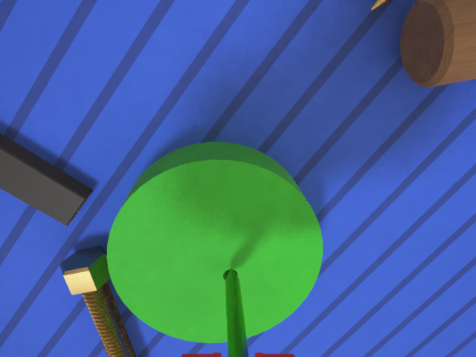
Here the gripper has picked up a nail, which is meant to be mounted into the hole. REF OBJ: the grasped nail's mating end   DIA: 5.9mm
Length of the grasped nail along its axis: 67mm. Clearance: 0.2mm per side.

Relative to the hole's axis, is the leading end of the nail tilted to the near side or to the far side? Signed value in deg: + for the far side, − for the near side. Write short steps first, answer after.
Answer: Leading end at (231, 269)
30 mm back along its center line: (235, 320)
If it were straight, that would be at (237, 325)
The difference has a component of 4.7 px to the near side
At about 2.37 px/mm, that's 4.7 / 2.37 = 2.0 mm
Its back end leans asin(2.0 / 30) = 4° that way, so its leading end points to the far side
Answer: 4
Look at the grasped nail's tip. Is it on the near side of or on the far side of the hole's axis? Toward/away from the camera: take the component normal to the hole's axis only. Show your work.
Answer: Leading end at (231, 269), hole at (230, 275)
Gap along the axis ≈ 0.2 mm
Pushed straight in, it lands at (231, 269)
Its miss has a component of 6.4 px to the near side
Scale that way ≈ 2.02 px/mm
Offset = 6.4 / 2.02 = 3.2 mm
Answer: near side
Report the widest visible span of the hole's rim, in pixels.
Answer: 15 px
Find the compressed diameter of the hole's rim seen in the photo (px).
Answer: 12 px
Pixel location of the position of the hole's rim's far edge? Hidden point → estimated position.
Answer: (231, 282)
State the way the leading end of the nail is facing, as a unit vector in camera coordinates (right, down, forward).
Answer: [-0.06, -0.30, 0.95]
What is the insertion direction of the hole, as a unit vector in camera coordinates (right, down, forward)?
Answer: [-0.08, -0.36, 0.93]
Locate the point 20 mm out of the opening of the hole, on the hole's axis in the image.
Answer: (233, 310)
